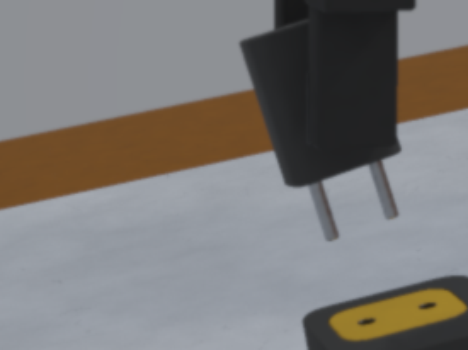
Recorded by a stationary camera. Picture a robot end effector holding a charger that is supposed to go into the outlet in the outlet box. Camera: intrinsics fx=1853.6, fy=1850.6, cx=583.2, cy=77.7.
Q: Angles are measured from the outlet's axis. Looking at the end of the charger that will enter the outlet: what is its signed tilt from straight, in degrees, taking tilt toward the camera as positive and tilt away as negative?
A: 7°
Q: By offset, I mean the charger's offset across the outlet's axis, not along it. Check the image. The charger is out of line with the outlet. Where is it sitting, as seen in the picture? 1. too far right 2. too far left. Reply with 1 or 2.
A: 2
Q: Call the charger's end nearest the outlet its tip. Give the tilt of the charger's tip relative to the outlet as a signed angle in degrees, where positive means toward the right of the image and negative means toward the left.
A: +8°
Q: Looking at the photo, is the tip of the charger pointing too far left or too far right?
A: It's pointing too far right.
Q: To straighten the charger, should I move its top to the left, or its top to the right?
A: Top to the right
